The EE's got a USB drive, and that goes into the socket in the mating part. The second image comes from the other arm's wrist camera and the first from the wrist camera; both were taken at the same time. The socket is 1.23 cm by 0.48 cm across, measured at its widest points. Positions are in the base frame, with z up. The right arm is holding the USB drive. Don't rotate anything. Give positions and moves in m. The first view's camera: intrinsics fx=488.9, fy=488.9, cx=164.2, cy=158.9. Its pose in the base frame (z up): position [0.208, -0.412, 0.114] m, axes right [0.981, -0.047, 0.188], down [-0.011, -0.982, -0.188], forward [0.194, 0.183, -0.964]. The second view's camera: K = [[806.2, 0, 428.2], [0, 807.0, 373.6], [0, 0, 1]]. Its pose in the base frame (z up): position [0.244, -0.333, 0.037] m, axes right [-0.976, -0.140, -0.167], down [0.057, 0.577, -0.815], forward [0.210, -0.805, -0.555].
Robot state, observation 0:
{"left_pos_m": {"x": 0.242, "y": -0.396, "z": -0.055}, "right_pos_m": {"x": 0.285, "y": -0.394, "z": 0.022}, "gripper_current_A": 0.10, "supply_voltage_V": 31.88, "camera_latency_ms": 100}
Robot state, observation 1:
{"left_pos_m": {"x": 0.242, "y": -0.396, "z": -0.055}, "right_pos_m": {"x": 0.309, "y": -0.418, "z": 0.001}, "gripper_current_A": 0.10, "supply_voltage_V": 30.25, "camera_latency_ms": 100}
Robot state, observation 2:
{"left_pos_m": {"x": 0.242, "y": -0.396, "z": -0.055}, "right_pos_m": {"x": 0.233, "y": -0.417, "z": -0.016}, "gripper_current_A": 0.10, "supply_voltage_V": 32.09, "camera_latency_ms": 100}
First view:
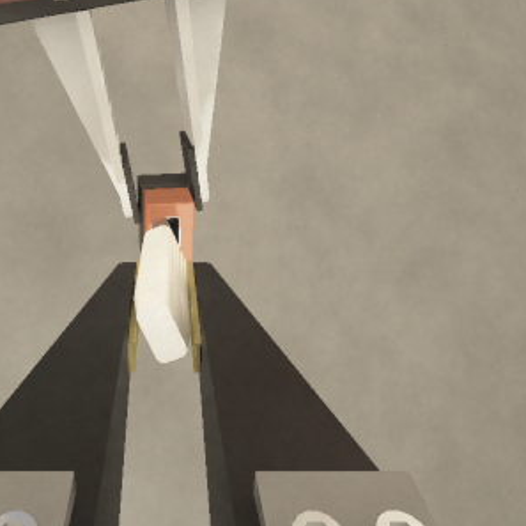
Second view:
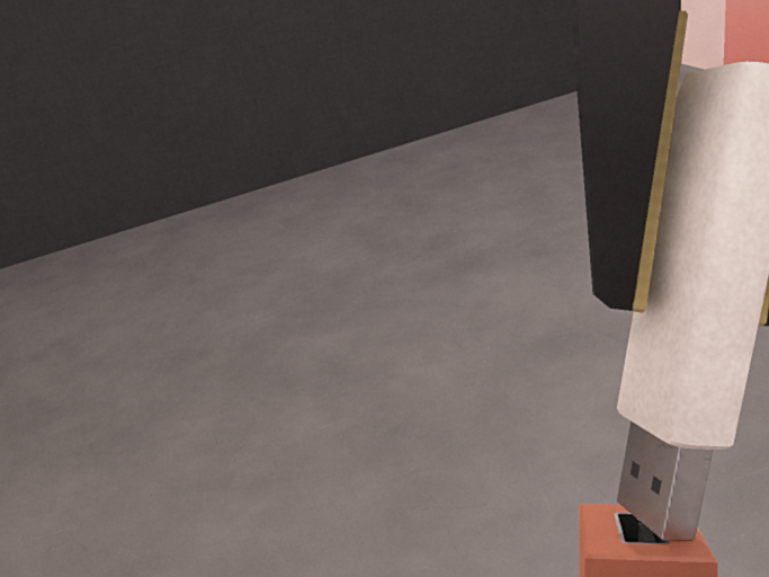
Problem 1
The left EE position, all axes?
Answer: {"x": 0.242, "y": -0.396, "z": -0.055}
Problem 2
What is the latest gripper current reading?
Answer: 0.10 A
